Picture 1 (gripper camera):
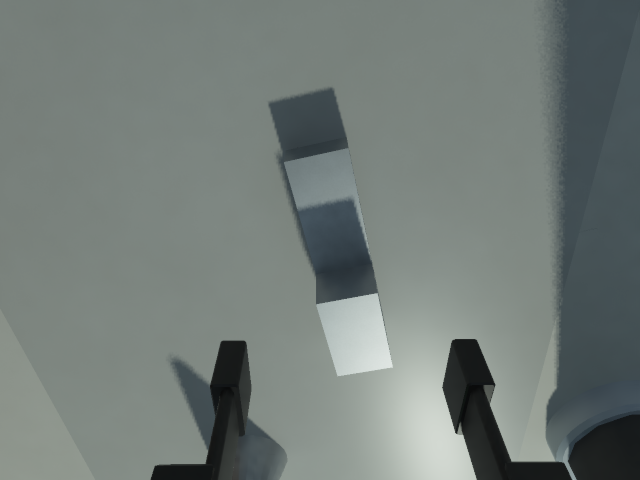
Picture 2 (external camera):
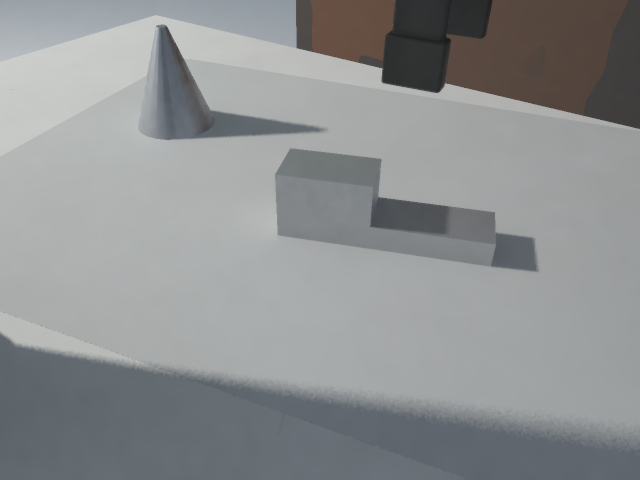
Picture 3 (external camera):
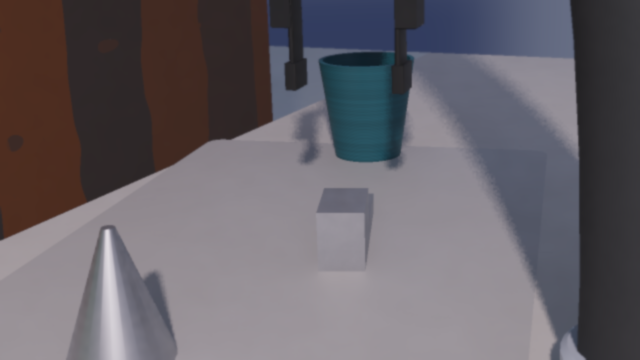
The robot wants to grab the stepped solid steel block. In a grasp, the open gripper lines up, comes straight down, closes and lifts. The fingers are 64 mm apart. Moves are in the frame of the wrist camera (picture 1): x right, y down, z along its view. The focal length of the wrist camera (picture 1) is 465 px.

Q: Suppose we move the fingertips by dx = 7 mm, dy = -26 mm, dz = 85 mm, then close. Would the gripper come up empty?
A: No

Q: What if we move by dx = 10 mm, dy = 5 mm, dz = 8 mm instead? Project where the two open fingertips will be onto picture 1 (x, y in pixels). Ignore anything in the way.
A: (283, 372) and (470, 371)

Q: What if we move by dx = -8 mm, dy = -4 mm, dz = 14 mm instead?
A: (231, 343) and (412, 342)

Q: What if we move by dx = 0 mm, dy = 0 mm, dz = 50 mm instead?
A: (267, 334) and (414, 333)

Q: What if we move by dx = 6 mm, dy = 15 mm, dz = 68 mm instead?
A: (284, 358) and (420, 357)
